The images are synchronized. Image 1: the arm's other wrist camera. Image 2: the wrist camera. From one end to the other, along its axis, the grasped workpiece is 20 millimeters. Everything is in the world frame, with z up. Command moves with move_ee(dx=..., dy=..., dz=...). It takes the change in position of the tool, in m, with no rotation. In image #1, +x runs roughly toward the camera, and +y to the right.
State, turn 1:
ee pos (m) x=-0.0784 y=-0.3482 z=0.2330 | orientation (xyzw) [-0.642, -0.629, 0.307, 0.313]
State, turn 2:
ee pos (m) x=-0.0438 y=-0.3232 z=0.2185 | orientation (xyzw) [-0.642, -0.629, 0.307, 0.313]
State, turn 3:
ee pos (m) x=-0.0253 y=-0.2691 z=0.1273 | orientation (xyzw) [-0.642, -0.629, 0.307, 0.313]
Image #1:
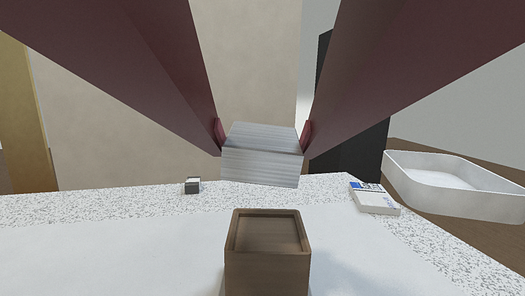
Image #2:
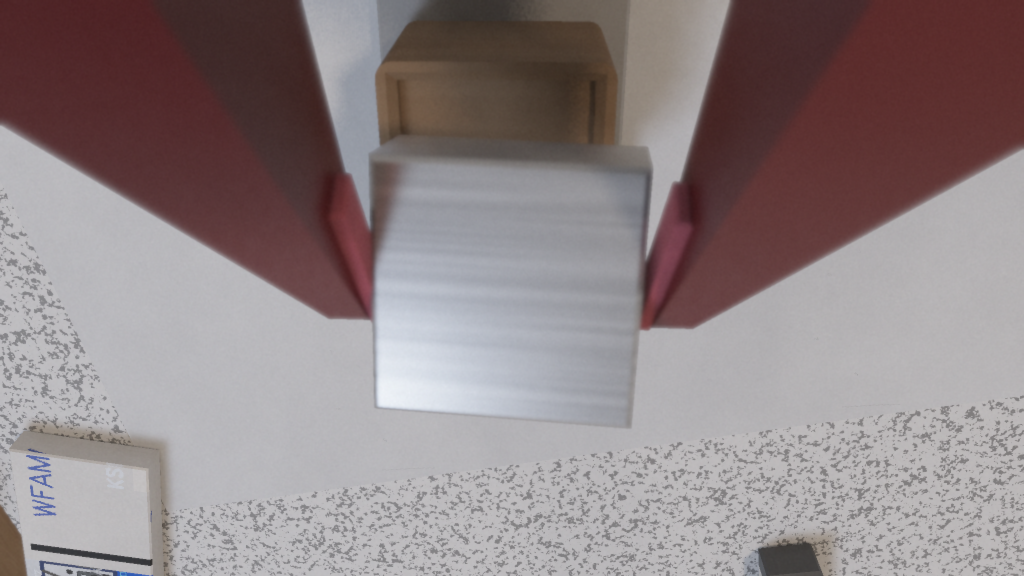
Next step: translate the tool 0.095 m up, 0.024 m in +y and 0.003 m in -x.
move_ee(dx=-0.0030, dy=0.0240, dz=0.0950)
